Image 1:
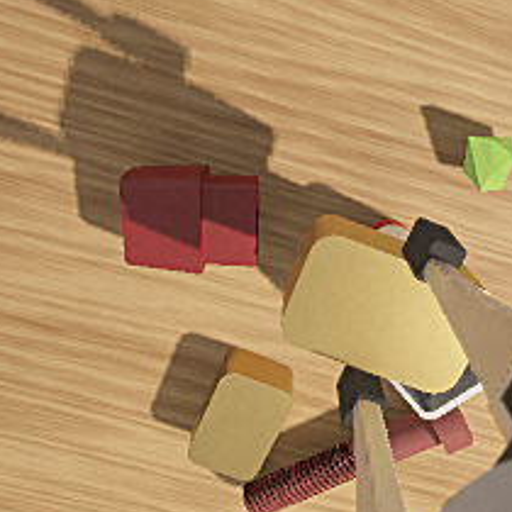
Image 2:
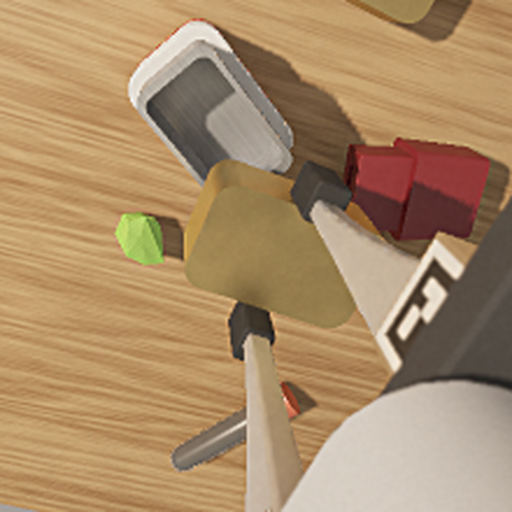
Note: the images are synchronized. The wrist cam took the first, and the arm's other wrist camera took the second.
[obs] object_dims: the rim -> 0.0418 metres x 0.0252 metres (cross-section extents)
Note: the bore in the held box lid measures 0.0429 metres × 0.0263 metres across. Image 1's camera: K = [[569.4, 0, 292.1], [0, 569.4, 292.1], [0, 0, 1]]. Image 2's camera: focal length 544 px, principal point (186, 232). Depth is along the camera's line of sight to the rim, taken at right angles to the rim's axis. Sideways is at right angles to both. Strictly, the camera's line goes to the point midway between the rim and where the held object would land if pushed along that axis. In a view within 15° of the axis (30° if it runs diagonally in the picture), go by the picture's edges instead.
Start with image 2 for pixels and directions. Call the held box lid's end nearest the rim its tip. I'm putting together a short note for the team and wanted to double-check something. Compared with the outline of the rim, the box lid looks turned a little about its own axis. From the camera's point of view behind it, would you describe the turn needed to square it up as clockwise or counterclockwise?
Clockwise
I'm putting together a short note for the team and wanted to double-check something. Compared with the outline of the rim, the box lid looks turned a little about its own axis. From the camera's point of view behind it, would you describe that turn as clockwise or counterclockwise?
Counterclockwise
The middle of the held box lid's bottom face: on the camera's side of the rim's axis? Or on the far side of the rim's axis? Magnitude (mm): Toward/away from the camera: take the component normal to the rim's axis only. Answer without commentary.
Far side, 28.9 mm
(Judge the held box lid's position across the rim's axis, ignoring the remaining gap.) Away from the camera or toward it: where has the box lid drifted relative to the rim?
Away from it
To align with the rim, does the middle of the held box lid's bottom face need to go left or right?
Left
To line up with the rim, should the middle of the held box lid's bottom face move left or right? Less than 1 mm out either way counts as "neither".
Left
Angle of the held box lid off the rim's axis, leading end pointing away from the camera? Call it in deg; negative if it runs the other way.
-2.2
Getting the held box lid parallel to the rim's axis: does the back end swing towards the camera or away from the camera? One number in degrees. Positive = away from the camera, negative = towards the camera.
-2.2
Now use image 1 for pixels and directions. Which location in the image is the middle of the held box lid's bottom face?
(376, 288)
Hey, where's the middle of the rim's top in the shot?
(423, 356)
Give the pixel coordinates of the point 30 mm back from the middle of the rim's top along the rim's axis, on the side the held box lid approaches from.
(449, 418)
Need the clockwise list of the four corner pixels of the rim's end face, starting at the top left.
(347, 331), (419, 281), (497, 380), (427, 423)
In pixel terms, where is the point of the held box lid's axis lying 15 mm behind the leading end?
(384, 311)
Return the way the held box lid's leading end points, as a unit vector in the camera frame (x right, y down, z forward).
[0.01, -0.37, 0.93]
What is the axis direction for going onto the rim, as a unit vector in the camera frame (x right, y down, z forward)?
[0.00, -0.40, 0.92]
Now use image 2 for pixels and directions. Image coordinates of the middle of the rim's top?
(215, 132)
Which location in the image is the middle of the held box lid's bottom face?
(273, 227)
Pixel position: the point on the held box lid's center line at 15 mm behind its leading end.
(282, 253)
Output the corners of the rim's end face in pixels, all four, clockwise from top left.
(129, 102), (204, 39), (297, 162), (225, 215)
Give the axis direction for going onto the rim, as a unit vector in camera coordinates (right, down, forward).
[0.00, -0.41, 0.91]
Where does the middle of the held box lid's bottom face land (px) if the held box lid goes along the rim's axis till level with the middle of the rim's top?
(269, 218)
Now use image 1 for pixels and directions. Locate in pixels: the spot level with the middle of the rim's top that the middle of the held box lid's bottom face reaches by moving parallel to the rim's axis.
(373, 278)
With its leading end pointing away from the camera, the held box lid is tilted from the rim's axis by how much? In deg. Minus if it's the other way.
2.2
